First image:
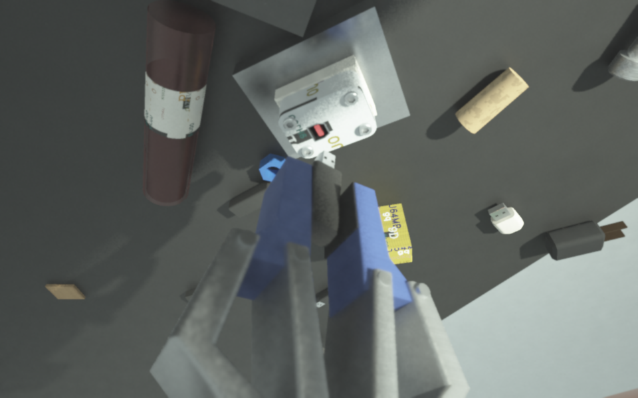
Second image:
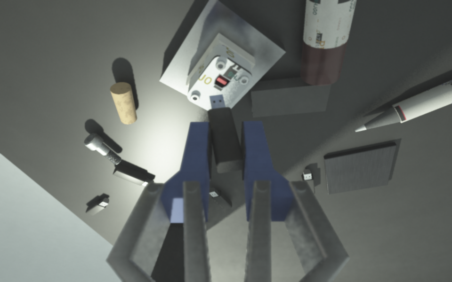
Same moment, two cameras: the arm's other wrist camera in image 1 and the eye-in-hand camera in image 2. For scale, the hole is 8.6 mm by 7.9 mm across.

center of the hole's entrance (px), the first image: (318,131)
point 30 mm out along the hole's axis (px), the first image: (320,174)
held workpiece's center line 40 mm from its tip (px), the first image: (317,217)
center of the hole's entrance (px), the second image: (221,81)
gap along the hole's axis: 17.8 mm
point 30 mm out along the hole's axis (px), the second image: (221,113)
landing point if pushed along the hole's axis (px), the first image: (324,134)

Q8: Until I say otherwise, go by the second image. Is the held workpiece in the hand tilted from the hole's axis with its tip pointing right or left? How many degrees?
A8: left, 10 deg

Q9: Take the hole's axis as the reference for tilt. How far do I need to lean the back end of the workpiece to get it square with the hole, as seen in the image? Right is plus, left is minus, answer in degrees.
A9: -10°
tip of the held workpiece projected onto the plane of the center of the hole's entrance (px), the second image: (216,81)
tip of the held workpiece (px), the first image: (325,158)
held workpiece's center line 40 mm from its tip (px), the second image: (227,153)
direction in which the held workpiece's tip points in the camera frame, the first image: [0.09, -0.62, 0.78]

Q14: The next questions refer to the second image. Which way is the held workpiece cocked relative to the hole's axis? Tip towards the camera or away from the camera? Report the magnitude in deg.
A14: towards, 4 deg

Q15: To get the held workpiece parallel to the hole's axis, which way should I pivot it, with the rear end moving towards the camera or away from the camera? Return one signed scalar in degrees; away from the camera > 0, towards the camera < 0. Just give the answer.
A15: -4

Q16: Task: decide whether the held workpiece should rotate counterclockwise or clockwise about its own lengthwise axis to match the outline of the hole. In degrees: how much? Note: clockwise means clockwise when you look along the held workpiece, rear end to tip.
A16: clockwise, 36 deg

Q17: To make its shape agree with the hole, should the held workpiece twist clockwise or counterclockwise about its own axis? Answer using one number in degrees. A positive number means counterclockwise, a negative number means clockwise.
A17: -36
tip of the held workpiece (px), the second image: (216,99)

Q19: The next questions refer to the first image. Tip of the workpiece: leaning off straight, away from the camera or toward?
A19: Away

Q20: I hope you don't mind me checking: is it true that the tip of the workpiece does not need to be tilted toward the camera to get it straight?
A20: No
